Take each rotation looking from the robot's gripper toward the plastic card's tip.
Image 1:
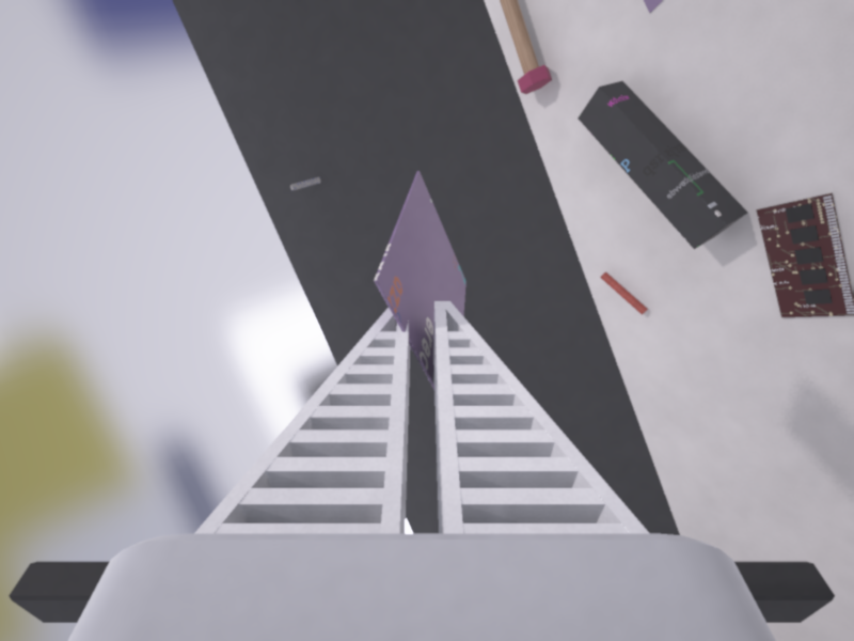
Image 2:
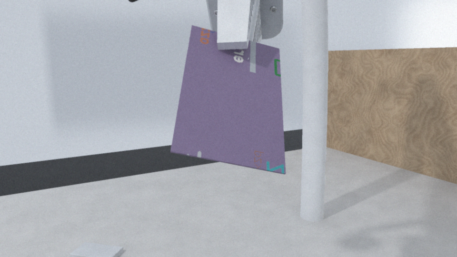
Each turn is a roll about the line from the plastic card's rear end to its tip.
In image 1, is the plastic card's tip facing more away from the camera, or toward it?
Away
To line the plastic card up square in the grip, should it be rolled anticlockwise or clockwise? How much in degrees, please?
Clockwise, 24 deg
